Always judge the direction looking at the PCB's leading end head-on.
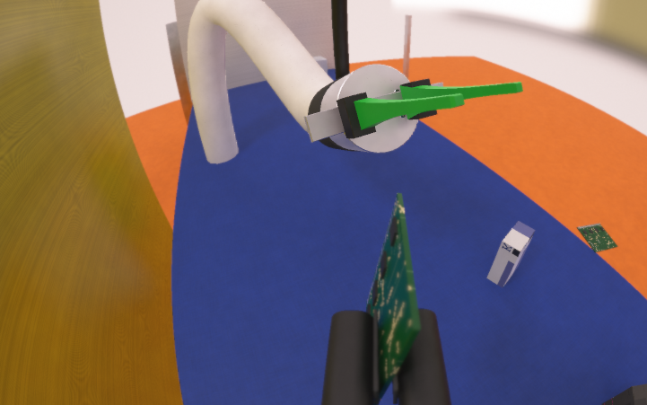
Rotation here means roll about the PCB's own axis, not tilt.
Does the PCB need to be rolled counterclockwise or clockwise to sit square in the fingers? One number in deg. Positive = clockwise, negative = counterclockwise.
13
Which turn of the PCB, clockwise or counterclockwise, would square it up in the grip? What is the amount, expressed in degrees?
13° clockwise
